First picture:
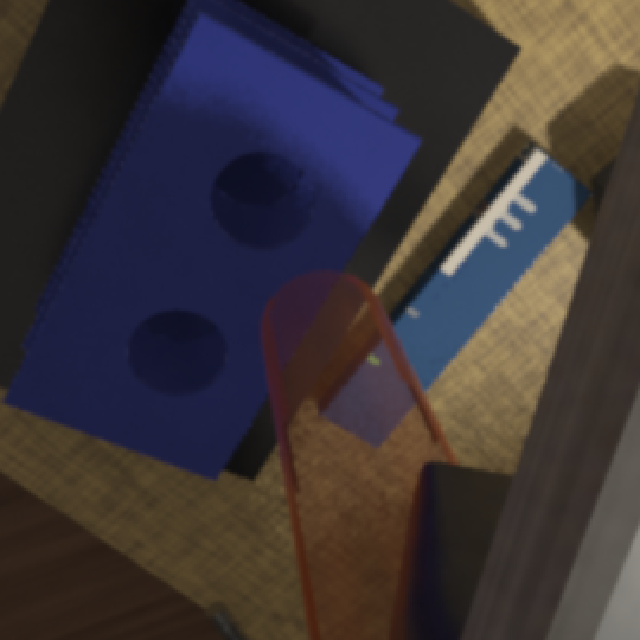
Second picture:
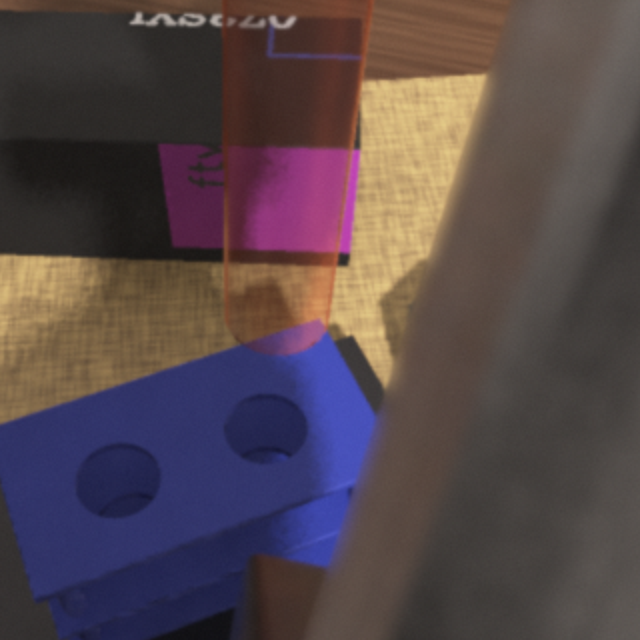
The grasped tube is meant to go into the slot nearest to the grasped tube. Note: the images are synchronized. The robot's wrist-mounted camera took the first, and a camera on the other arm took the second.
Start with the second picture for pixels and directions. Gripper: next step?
Swing the grasped tube's tail end 2.7° to the left and 2.5° nearer to the camera, pivoting on its leading end. Shift the grasped tube 2.3 mm to the left and 6.5 mm further from the camera. Then push it straight in.
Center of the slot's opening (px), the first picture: (262, 202)
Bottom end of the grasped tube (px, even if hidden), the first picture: (323, 327)
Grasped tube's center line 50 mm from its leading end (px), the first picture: (385, 522)
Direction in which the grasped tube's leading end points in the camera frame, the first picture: [-0.22, -0.40, 0.89]
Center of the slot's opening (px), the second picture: (265, 427)
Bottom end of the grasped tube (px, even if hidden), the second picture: (276, 318)
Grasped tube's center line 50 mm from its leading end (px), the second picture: (294, 44)
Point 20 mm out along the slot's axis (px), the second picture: (264, 374)
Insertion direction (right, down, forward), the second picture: [0.02, 0.51, 0.86]
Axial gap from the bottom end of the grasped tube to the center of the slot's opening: 45.0 mm
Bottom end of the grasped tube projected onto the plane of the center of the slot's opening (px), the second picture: (276, 453)
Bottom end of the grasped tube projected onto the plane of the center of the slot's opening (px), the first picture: (296, 220)
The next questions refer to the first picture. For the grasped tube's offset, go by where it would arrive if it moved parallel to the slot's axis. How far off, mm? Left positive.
-5.2 mm
